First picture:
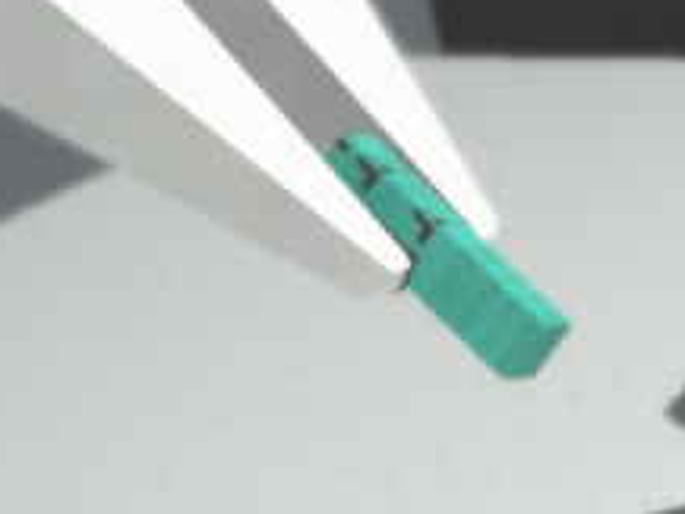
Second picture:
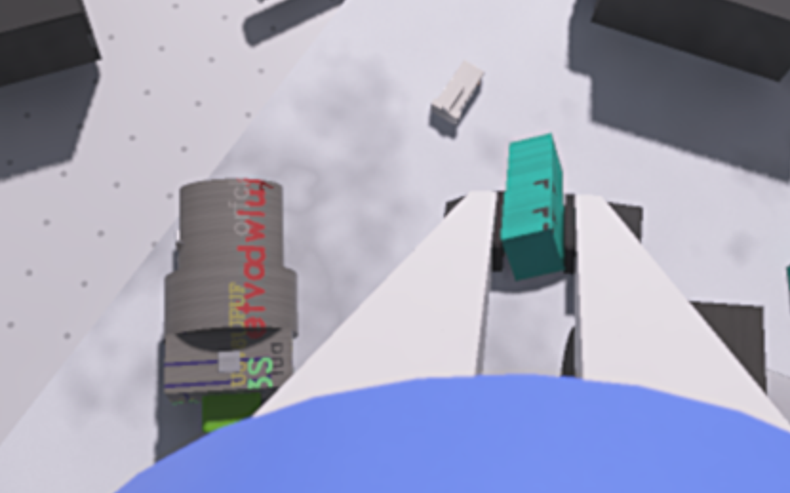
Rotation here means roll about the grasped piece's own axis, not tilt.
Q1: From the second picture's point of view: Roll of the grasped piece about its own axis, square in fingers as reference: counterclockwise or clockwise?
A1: counterclockwise

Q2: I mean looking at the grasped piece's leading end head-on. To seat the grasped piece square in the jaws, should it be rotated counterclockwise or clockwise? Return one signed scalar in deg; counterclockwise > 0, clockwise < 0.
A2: +17

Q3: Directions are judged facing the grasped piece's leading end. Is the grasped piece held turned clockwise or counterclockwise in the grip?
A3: clockwise

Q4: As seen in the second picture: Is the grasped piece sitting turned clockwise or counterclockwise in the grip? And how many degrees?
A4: 17 degrees counterclockwise
